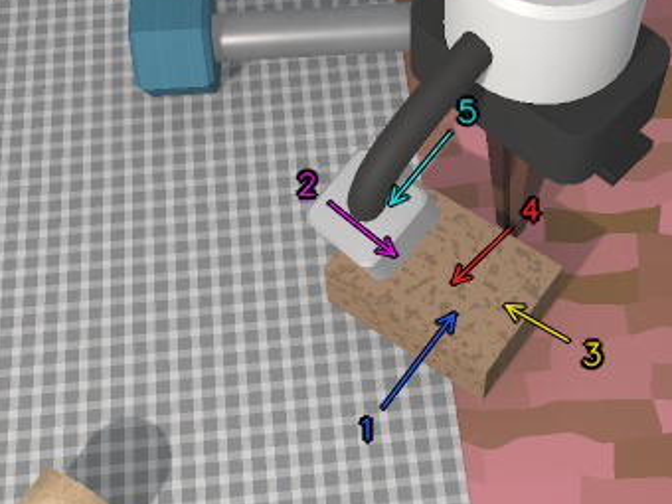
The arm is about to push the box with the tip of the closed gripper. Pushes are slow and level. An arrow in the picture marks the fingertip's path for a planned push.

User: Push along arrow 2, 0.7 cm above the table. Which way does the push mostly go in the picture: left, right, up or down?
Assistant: right

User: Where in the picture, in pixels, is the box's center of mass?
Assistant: (442, 284)

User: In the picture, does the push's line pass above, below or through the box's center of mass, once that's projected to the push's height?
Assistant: Through it

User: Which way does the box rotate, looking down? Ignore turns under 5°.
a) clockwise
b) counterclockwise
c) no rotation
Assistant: c
